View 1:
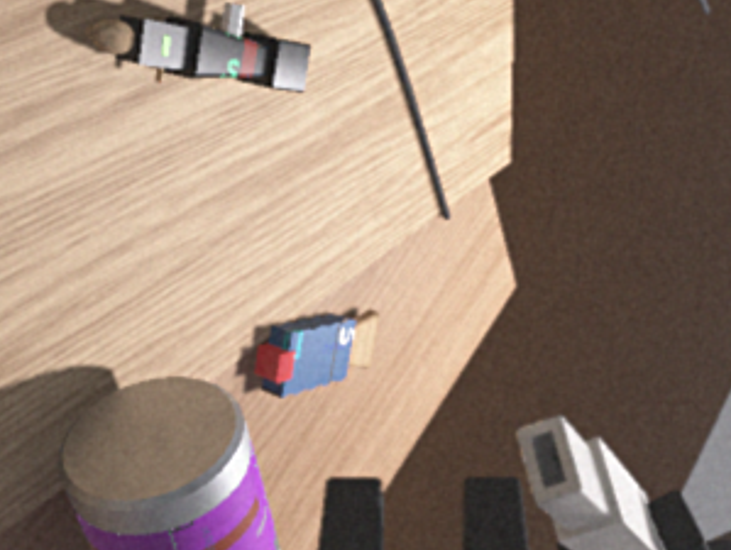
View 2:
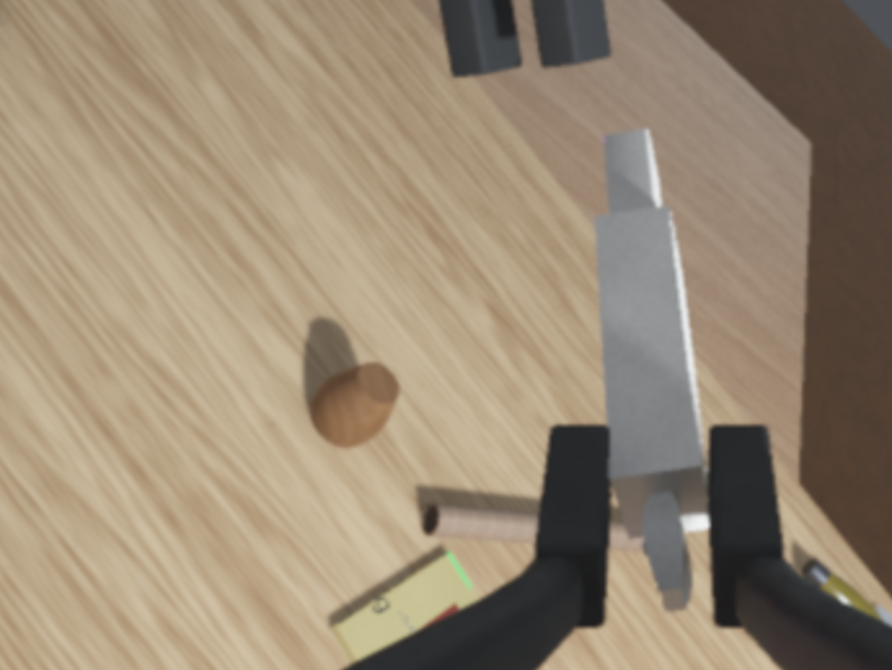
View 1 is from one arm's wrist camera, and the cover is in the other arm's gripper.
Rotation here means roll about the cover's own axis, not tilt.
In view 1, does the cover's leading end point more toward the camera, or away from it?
toward
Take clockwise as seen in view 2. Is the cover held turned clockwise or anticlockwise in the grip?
anticlockwise
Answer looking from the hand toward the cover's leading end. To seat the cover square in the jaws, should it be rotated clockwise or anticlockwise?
clockwise
